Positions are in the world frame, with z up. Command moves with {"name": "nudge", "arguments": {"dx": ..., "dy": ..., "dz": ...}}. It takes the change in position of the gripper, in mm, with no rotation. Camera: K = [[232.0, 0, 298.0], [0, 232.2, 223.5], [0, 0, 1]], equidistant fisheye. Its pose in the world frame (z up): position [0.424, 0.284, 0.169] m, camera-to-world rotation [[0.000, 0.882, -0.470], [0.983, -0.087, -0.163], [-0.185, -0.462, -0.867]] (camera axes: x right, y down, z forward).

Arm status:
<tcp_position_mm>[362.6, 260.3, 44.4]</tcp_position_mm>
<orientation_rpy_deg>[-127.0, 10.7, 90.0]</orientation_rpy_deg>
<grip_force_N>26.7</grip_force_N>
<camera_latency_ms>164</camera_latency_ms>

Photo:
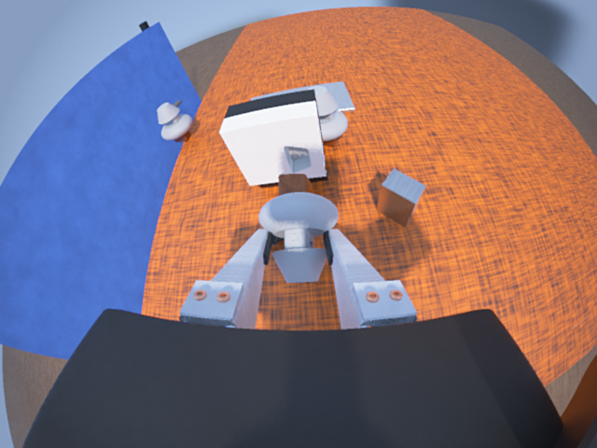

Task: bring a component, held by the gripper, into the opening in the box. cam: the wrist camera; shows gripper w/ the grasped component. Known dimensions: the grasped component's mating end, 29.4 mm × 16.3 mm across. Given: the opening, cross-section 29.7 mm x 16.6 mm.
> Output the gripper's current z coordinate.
44.4 mm
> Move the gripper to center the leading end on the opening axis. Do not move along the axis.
{"name": "nudge", "arguments": {"dx": 0.0, "dy": 0.0, "dz": -6.1}}
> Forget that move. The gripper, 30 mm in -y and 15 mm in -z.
{"name": "nudge", "arguments": {"dx": 0.0, "dy": -30.0, "dz": -15.0}}
